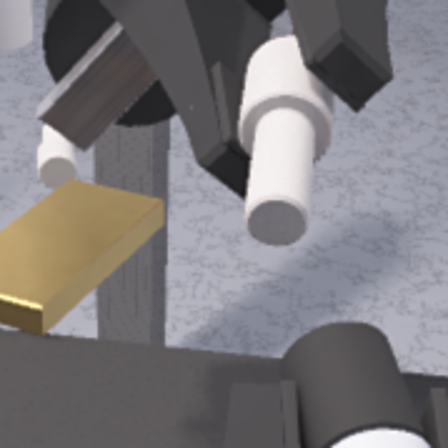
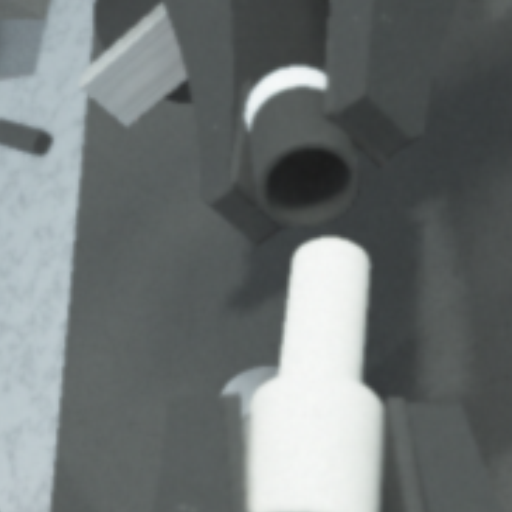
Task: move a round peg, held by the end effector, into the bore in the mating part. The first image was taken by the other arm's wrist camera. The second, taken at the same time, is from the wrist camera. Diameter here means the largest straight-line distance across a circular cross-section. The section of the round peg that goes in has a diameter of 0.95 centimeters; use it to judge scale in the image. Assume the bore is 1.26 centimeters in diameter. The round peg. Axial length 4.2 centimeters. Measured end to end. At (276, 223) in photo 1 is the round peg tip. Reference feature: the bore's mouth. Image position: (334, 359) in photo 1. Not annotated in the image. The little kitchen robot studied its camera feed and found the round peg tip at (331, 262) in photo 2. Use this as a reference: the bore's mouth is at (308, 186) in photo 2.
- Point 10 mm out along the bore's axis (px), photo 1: (317, 307)
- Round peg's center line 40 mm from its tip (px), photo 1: (290, 81)
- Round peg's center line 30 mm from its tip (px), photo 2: (312, 454)
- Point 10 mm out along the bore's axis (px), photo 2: (316, 223)
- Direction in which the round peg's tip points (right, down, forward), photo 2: [0.17, -0.79, 0.58]
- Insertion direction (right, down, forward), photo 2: [0.02, -0.65, 0.76]
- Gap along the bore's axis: 25 mm
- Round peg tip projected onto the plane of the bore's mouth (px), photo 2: (311, 162)
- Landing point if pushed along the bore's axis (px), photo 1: (315, 347)

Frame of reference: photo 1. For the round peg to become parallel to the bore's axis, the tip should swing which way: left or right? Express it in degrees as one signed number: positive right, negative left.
14

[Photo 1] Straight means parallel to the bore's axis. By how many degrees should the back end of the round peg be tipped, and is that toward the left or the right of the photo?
14°, toward the left.

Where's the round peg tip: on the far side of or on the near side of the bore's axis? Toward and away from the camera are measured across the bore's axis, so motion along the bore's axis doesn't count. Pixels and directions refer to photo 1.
Near side

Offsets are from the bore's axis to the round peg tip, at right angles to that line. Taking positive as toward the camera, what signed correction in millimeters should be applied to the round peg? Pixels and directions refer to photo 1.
-3 mm

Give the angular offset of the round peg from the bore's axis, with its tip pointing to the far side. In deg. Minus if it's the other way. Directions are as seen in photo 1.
-7

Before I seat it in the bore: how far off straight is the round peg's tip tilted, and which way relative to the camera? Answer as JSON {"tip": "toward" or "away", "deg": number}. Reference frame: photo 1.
{"tip": "toward", "deg": 7}
